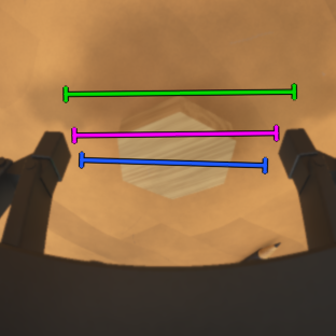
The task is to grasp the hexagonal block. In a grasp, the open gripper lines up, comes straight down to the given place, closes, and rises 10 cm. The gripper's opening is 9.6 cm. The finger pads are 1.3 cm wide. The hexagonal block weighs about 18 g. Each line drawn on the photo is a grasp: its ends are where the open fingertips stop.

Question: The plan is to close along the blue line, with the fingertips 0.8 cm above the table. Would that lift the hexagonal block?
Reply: Yes.
